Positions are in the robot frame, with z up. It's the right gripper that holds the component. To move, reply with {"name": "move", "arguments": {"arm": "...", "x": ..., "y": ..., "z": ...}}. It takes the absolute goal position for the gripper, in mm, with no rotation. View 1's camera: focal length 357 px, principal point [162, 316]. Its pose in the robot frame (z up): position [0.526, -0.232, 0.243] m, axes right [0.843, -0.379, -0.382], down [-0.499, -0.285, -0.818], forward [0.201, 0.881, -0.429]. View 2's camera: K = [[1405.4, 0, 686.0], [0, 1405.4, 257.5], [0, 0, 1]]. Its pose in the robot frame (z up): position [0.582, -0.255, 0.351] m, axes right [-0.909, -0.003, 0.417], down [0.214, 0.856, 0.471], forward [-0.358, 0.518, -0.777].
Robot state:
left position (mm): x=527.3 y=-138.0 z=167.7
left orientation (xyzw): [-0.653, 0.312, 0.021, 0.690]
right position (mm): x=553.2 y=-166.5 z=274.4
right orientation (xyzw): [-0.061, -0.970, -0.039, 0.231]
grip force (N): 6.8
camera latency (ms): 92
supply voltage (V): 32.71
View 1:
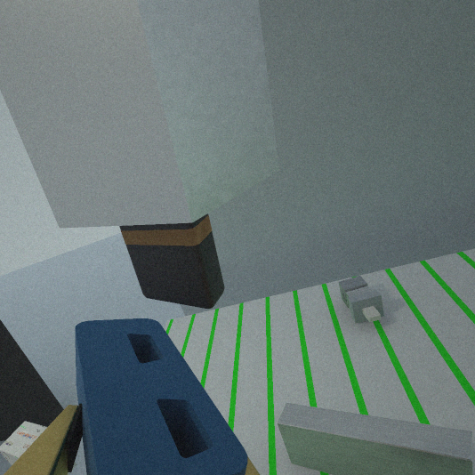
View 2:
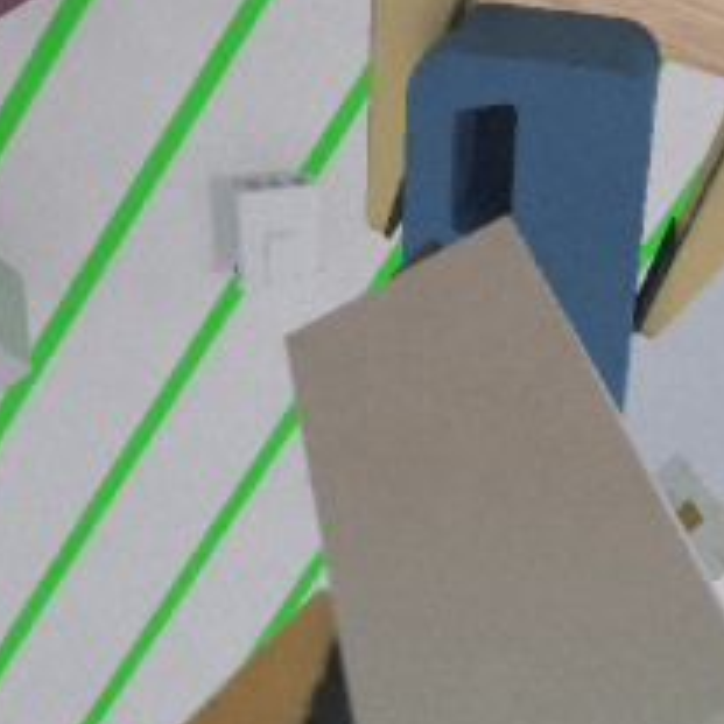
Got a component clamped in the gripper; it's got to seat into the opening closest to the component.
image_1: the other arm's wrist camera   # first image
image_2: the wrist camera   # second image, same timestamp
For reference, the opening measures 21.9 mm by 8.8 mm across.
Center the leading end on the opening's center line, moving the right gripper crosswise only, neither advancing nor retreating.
{"name": "move", "arguments": {"arm": "right", "x": 553.4, "y": -171.9, "z": 273.7}}
